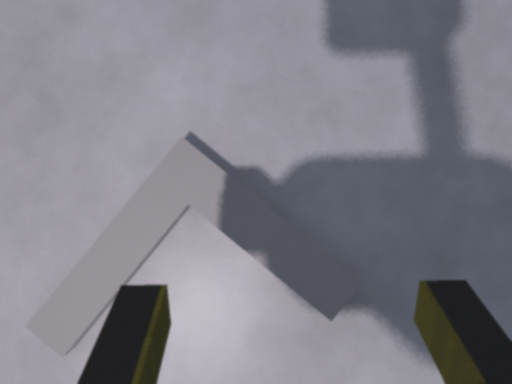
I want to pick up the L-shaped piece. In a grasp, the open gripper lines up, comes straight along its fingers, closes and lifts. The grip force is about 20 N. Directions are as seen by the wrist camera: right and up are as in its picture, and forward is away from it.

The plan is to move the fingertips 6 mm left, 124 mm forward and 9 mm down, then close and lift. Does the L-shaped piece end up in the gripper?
No.

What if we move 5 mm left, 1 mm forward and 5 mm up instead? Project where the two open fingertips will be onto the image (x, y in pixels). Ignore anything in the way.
(152, 286) and (397, 282)

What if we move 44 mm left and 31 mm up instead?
(5, 189) and (252, 186)
